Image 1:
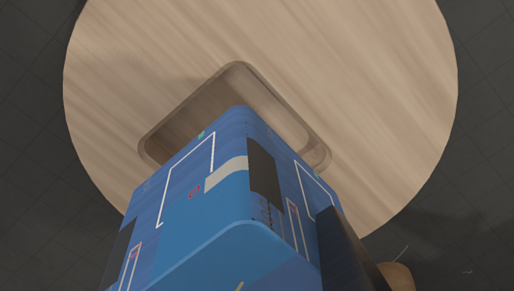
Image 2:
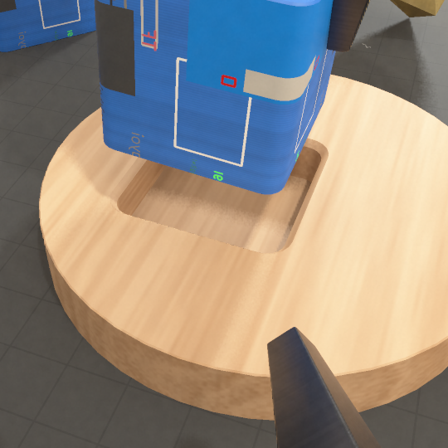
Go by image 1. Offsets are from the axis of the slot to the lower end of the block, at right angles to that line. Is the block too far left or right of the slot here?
right
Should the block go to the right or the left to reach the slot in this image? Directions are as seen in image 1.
The left
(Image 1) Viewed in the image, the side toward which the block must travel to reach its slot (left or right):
Left
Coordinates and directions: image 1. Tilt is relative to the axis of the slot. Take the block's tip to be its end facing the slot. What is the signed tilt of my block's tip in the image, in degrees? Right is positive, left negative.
-2.7°
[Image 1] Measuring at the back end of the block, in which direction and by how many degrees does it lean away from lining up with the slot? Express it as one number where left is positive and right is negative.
-2.7°
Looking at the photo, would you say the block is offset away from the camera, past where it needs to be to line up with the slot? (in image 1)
Yes
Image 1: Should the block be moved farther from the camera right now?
No
